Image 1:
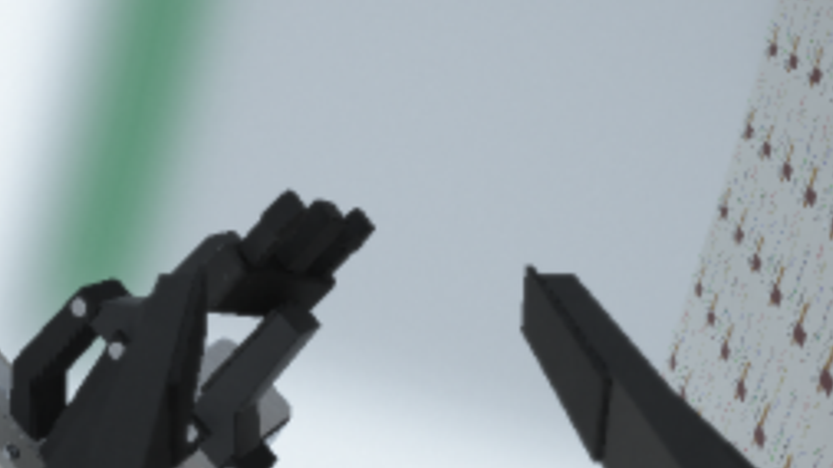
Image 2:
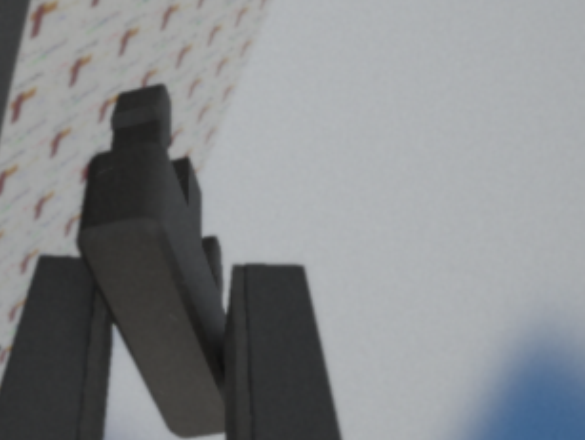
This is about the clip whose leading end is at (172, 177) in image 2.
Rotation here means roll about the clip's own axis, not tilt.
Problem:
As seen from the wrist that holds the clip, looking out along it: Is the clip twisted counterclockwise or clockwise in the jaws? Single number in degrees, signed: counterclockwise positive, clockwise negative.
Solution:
18

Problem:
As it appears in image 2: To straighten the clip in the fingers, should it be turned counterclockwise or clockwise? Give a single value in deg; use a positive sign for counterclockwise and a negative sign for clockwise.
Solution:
-18
